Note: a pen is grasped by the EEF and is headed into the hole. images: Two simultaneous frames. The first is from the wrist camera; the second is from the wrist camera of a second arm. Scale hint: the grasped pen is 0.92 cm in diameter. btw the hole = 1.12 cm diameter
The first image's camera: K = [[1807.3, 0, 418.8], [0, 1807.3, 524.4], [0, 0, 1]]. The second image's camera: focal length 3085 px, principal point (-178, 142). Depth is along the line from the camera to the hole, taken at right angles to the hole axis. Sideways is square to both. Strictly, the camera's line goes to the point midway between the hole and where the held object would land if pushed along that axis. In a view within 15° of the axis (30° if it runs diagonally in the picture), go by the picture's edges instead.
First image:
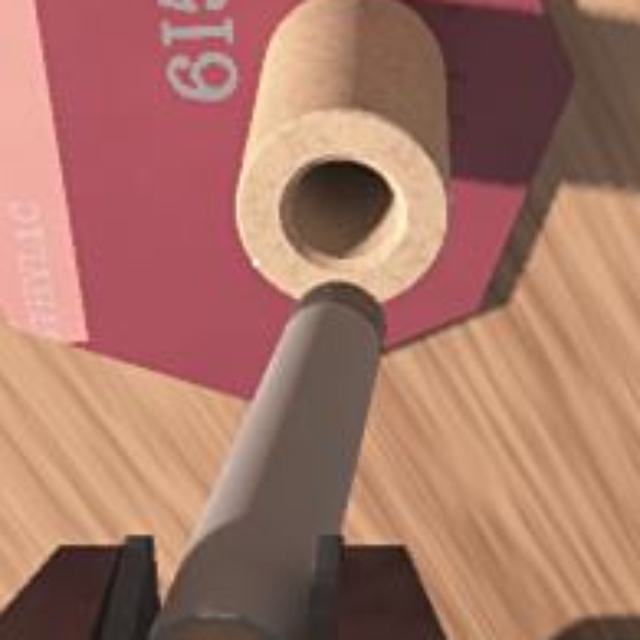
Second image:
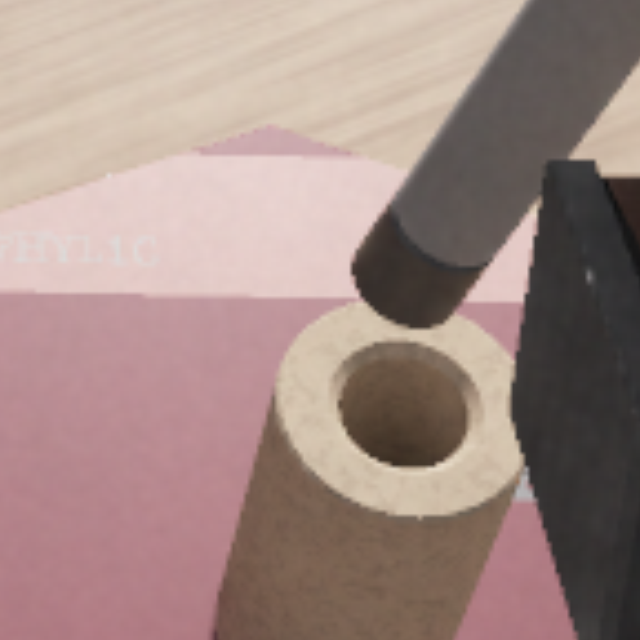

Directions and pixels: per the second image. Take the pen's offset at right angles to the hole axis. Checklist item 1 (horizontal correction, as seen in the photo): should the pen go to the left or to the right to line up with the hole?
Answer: Right

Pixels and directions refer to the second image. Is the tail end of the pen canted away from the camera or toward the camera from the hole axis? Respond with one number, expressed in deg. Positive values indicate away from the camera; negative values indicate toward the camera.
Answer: 6

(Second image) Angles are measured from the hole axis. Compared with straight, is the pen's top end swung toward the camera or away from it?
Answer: The top end is swung away from the camera.

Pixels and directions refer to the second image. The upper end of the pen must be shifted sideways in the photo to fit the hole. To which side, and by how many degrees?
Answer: Left, 12°
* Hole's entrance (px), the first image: (343, 213)
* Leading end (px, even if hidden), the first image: (339, 325)
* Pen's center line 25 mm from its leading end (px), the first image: (315, 397)
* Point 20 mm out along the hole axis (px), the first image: (336, 299)
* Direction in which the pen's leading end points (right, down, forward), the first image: [0.04, -0.34, 0.94]
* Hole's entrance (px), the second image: (406, 406)
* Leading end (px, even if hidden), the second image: (400, 288)
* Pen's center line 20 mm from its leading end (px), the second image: (503, 141)
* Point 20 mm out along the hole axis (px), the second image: (449, 277)
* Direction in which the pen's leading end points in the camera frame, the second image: [-0.25, 0.59, 0.77]
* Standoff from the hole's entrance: 1.82 cm
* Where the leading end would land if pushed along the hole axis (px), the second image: (362, 405)
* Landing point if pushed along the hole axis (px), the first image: (345, 246)

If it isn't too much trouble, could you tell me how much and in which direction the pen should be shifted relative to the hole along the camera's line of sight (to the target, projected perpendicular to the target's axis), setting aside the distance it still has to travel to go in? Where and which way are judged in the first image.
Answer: 3.7 mm toward the camera
